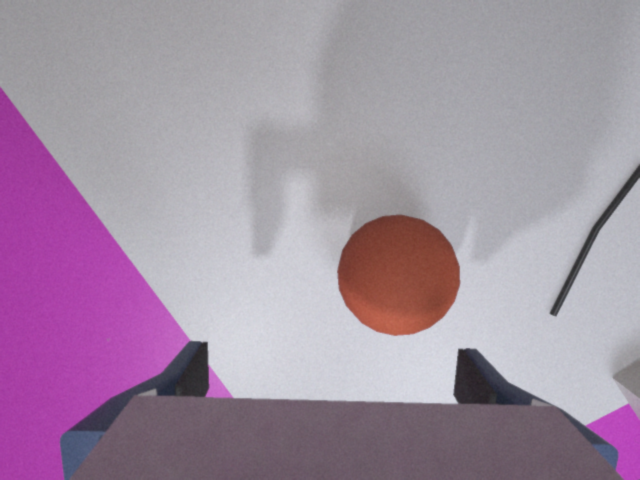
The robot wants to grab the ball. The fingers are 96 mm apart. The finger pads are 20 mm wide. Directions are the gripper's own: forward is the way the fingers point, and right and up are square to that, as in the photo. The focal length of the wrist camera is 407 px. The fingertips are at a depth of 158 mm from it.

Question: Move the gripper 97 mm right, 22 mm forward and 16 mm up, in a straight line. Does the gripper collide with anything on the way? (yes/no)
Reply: yes

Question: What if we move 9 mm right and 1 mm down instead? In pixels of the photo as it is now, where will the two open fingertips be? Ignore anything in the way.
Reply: (233, 367) and (479, 374)

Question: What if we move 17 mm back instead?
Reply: (195, 390) and (471, 397)

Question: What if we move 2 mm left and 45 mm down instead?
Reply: (207, 464) and (439, 470)

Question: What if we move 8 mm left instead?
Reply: (187, 364) and (433, 371)

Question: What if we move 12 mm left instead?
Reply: (179, 364) and (425, 370)

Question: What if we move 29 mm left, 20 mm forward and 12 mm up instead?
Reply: (152, 314) and (374, 320)

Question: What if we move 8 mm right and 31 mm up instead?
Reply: (228, 289) and (484, 296)
